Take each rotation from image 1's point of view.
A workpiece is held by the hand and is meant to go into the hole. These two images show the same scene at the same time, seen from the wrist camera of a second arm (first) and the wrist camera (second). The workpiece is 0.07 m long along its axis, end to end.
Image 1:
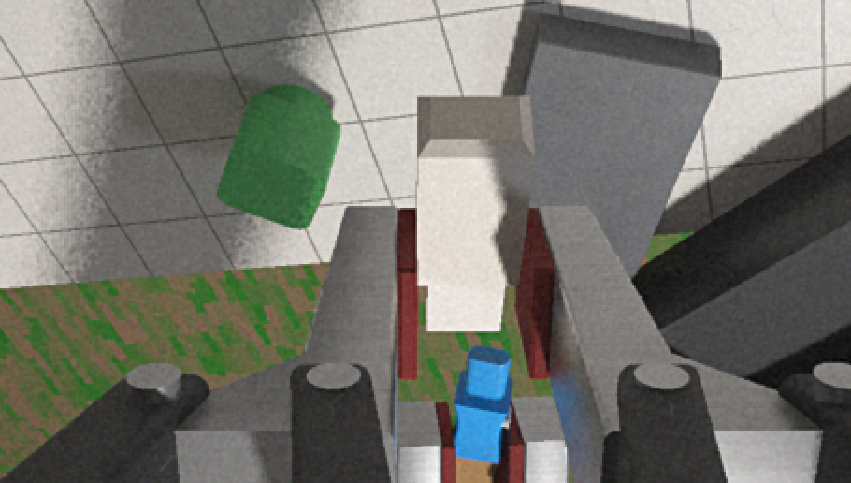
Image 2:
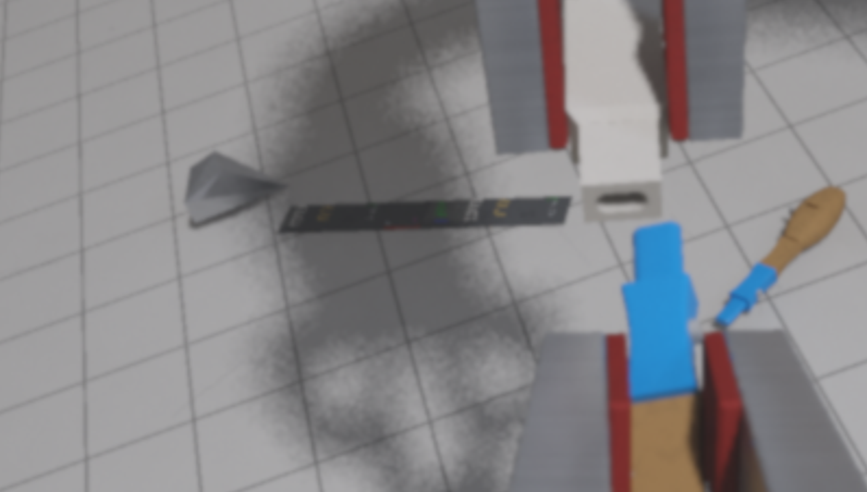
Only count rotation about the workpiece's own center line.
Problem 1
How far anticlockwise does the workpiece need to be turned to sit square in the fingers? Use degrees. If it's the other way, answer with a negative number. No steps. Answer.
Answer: 15
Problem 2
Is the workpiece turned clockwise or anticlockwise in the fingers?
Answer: Clockwise
